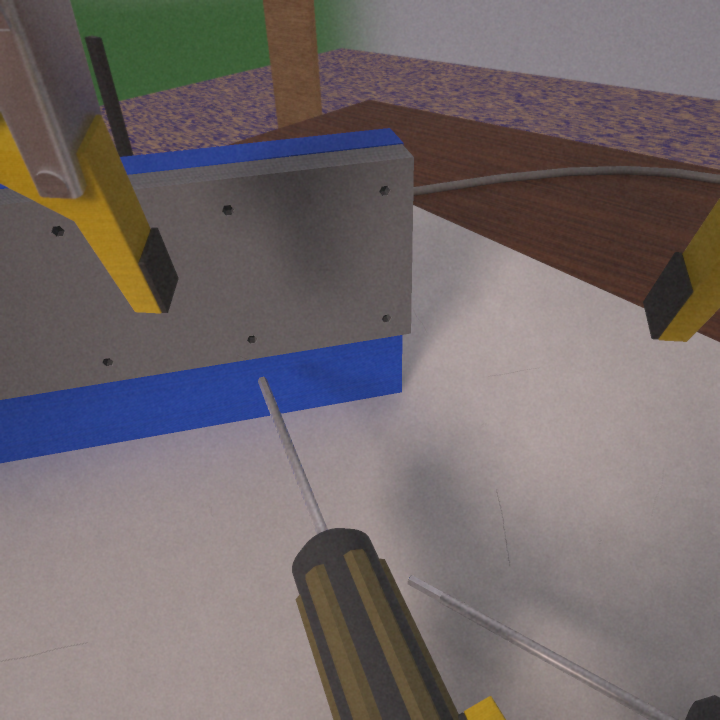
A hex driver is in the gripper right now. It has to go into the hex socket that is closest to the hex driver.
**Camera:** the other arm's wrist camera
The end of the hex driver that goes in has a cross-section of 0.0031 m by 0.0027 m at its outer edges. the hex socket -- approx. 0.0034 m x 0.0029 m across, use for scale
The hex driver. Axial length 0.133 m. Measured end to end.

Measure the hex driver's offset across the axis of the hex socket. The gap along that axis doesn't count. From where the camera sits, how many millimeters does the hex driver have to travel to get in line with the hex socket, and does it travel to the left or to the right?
1.5 mm, to the left
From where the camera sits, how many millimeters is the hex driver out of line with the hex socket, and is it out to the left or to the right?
1.5 mm, to the right
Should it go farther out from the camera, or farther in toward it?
Farther in toward the camera, 10.9 mm.
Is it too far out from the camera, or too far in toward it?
Too far out from the camera, 10.9 mm.
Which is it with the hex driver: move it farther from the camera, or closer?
Move it closer to the camera, 10.9 mm.
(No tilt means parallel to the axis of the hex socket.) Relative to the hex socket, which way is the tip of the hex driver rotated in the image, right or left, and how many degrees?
Left, 8 degrees
